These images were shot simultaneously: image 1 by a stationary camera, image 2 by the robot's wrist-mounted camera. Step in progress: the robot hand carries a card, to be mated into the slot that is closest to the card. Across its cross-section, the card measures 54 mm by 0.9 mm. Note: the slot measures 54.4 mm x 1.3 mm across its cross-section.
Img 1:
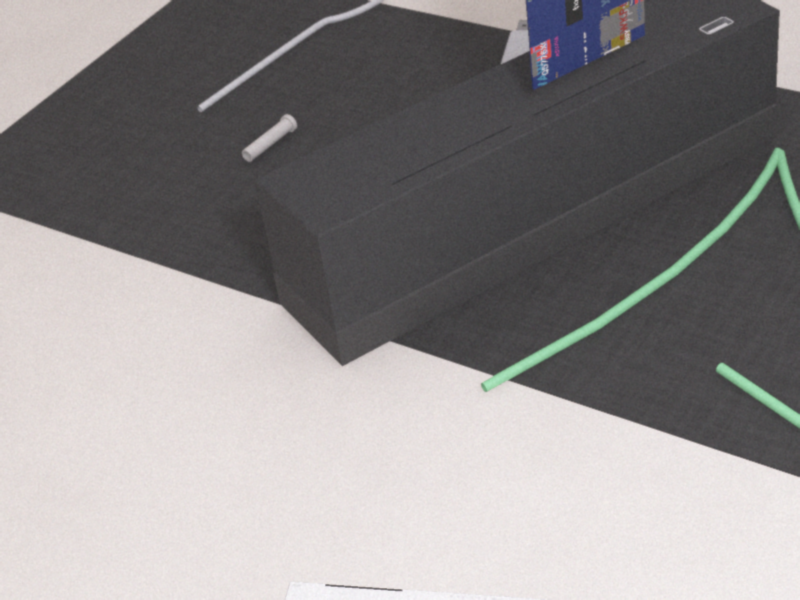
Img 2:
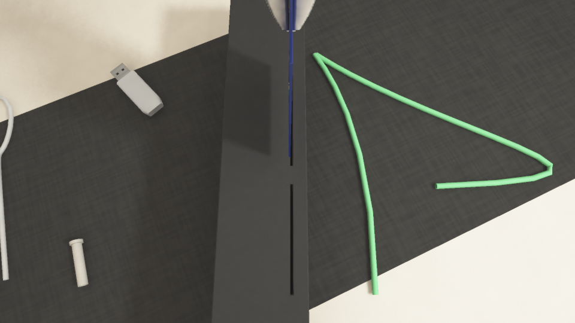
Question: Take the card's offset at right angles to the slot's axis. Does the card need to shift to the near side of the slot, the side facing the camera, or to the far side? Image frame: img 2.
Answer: near

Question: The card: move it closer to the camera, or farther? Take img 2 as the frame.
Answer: Closer

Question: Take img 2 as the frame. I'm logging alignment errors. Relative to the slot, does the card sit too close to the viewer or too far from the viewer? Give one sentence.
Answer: It sits too far from the viewer.

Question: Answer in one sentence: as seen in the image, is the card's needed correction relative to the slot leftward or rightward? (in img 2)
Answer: Its needed correction is rightward.

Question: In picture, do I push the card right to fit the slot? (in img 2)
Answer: Yes

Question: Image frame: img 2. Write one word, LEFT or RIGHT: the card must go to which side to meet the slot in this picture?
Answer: RIGHT
